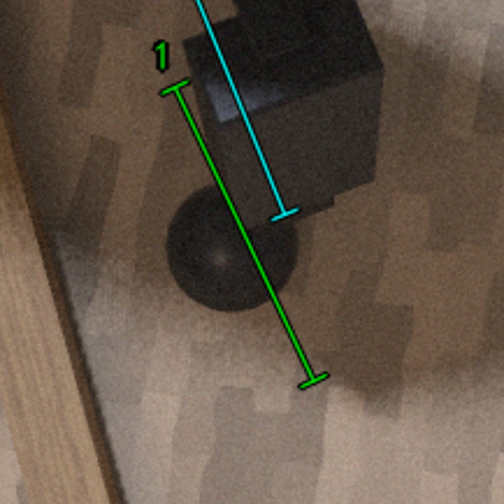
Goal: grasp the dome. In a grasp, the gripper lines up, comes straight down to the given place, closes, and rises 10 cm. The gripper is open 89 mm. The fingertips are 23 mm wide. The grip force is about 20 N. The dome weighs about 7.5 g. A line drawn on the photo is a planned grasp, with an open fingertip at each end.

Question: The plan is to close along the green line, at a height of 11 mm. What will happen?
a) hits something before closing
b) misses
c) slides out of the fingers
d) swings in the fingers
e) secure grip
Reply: c
